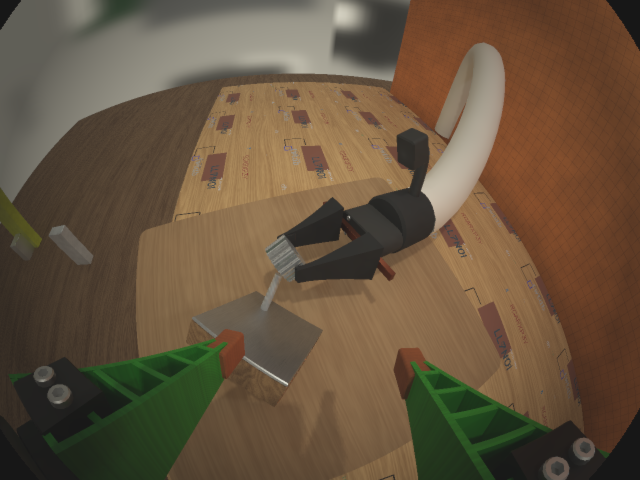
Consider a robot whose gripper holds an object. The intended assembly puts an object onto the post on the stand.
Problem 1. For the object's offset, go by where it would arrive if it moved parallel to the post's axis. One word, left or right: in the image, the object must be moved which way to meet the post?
right
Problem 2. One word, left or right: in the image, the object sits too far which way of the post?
left
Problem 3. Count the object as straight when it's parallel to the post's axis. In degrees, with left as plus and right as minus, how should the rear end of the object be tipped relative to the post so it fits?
+29°
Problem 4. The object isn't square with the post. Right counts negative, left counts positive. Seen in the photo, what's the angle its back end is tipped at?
-29°
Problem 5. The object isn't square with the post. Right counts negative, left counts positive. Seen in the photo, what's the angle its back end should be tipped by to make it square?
29°
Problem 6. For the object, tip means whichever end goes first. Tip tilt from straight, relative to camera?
5° toward the camera.
